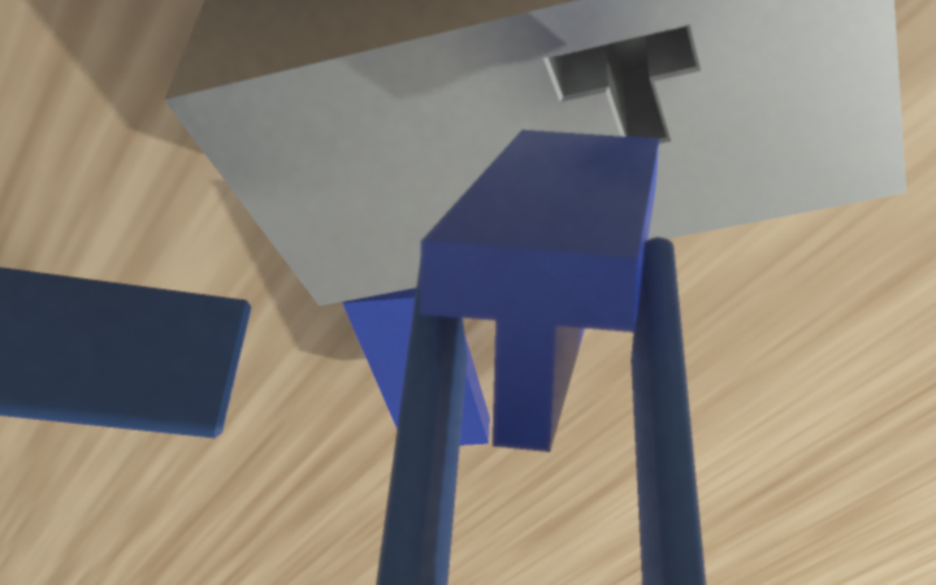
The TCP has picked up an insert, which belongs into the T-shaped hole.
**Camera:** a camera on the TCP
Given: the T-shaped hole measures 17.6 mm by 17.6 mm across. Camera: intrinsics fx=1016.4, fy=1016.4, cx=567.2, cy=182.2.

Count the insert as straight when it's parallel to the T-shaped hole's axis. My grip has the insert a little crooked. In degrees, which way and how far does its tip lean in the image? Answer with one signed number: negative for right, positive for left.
-5°
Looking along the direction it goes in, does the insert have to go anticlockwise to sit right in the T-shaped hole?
Yes
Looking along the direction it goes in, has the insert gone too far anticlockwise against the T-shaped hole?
No
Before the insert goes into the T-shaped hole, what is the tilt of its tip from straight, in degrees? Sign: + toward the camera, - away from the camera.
-33°
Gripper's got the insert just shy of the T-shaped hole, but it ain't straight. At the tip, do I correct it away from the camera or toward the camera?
Toward
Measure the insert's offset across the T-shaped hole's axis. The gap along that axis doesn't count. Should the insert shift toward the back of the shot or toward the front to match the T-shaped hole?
Toward the front
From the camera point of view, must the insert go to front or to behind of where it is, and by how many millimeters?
To front, 6.2 mm
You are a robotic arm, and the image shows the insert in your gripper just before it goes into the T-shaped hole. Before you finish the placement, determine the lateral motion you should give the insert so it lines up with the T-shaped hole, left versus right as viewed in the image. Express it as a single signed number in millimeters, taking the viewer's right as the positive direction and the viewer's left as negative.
+6.6 mm
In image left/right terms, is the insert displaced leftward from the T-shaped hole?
Yes
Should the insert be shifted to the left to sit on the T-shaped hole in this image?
No
